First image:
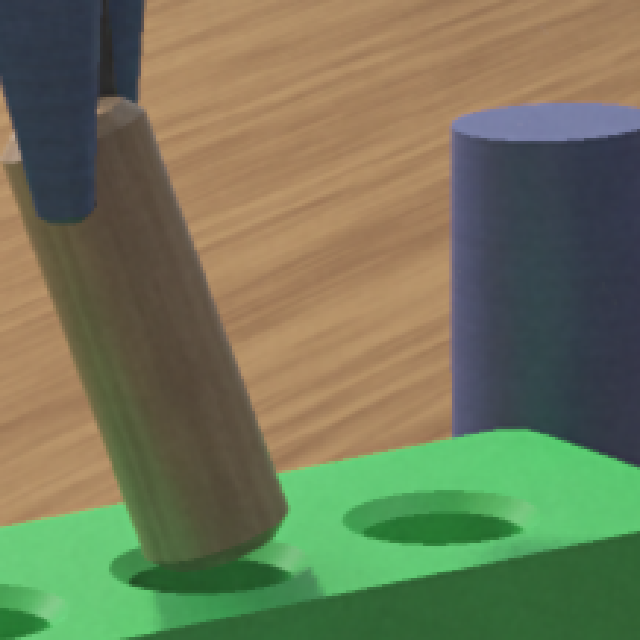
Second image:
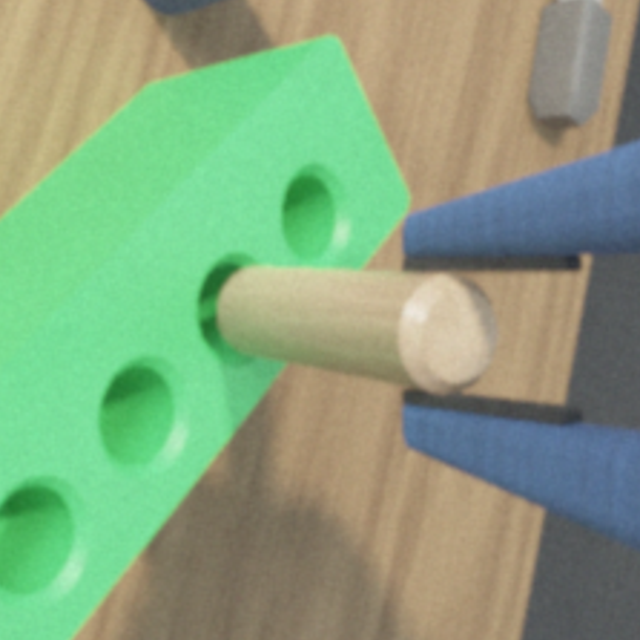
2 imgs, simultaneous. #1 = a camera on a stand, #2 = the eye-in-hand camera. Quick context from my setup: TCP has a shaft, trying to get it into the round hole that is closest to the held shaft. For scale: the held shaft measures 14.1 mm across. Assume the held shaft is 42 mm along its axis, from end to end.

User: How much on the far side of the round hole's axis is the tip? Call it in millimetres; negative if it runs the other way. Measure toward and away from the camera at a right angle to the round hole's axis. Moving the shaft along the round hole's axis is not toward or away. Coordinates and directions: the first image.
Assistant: -0.3
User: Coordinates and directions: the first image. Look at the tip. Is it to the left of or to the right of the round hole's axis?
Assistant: right
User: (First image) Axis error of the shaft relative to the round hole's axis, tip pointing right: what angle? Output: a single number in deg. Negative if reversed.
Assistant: 16
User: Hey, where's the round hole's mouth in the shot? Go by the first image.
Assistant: [209, 564]
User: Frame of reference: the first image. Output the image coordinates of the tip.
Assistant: [222, 547]
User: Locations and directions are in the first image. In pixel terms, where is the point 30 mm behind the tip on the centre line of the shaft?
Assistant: [111, 243]
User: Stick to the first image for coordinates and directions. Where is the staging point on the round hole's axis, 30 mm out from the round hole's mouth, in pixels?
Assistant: [188, 245]
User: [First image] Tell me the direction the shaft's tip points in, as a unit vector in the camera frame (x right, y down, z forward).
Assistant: [0.34, 0.94, 0.04]
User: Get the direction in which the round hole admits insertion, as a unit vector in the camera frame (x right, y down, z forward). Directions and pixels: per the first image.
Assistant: [0.08, 0.99, 0.09]
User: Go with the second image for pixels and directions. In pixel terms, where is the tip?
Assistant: [250, 310]
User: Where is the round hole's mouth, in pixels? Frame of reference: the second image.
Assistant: [237, 309]
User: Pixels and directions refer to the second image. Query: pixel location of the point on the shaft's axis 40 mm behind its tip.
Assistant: [444, 333]
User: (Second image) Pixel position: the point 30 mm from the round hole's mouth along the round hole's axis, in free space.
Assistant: [411, 316]
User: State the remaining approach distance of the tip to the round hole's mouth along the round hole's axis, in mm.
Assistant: 1.6 mm
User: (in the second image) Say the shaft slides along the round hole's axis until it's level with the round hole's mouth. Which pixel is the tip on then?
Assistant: [242, 310]
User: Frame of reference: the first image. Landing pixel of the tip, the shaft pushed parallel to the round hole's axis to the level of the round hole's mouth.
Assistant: [223, 565]
